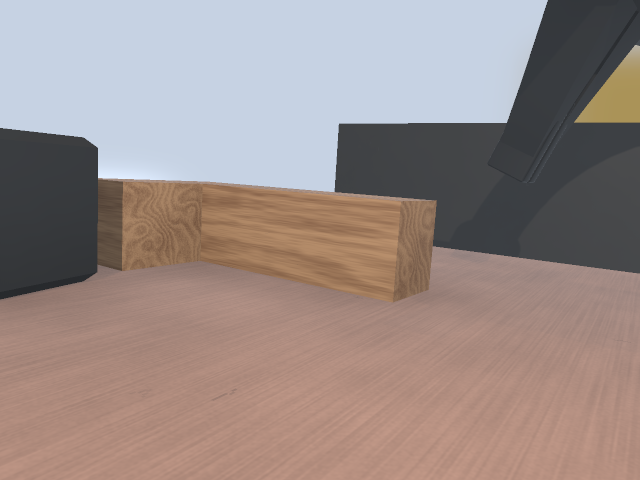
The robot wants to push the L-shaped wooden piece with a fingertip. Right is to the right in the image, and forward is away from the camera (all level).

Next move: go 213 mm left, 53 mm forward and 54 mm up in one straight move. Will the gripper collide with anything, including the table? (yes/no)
no
